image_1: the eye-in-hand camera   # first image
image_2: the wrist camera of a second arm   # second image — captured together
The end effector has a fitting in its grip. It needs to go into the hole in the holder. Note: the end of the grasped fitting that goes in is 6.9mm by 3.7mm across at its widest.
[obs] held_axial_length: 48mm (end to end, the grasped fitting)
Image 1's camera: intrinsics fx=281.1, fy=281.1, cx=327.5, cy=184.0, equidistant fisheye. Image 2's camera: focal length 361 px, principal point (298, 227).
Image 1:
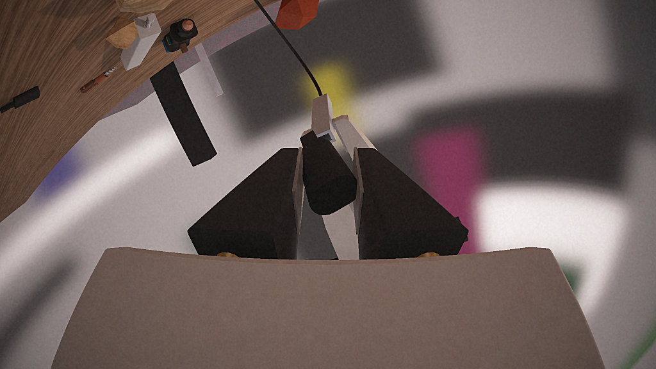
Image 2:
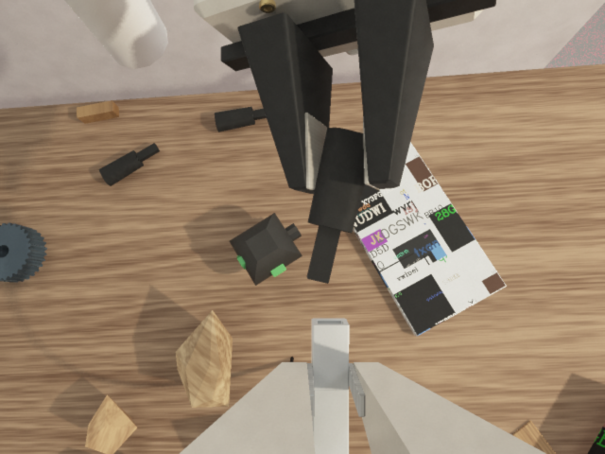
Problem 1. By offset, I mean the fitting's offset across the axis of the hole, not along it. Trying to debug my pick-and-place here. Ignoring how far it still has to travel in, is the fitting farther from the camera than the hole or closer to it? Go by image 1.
Closer
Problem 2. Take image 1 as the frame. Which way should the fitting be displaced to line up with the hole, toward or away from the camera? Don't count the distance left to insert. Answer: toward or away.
away
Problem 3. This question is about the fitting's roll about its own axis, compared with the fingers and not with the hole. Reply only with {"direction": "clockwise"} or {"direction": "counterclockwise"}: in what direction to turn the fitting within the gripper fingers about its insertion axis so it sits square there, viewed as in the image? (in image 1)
{"direction": "clockwise"}
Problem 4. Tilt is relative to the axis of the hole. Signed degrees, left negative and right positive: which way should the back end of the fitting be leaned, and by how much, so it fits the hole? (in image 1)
-11°
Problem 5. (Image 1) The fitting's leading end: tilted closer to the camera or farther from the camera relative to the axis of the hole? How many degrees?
8° farther
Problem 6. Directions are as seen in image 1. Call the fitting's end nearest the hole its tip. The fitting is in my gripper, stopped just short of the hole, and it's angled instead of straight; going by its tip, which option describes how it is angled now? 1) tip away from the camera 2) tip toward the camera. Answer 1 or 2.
1
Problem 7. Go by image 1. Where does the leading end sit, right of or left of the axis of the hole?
left
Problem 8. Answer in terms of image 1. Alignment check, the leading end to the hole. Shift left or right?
right
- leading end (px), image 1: (308, 137)
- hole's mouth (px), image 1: (323, 139)
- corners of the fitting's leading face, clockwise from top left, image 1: (299, 137), (312, 129), (316, 136), (303, 144)
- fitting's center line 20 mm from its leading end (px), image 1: (316, 156)
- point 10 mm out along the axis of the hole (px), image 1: (324, 150)
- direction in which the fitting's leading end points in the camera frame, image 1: [-0.23, -0.51, 0.83]
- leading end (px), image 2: (317, 280)
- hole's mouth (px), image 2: (329, 321)
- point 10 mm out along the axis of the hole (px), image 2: (329, 287)
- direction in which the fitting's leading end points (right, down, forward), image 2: [-0.23, 0.97, -0.02]
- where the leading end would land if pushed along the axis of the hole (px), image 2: (317, 313)
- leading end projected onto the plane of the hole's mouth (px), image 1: (308, 126)
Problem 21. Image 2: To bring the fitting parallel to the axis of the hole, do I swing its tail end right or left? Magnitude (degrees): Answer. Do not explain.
13° left
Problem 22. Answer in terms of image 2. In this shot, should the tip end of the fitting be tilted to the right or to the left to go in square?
It should be tilted to the right.
